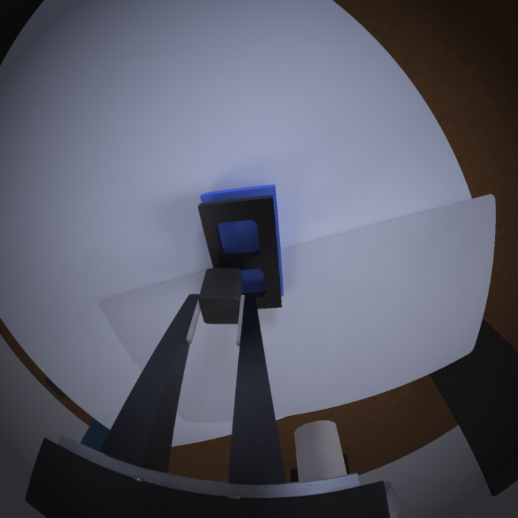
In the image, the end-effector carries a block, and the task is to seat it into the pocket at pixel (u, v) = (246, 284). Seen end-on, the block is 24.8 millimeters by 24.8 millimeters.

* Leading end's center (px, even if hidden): [224, 281]
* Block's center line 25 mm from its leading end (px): [220, 306]
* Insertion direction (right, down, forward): [0.02, -0.55, 0.83]
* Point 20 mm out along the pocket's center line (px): [244, 302]
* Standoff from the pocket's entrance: 9.6 mm
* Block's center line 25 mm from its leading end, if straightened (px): [219, 306]
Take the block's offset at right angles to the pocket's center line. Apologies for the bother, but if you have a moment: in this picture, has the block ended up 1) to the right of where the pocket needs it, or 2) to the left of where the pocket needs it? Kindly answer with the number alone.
2
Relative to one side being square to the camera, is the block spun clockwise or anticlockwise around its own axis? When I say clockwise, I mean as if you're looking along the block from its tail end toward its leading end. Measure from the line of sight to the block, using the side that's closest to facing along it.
Anticlockwise
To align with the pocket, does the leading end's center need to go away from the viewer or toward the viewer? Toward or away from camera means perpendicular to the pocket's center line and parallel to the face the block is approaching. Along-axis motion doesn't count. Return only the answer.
Away
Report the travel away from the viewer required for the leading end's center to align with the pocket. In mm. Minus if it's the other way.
7.2
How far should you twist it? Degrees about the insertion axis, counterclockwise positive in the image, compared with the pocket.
+6
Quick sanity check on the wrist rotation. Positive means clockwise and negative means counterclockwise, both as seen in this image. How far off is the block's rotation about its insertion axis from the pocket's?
6°
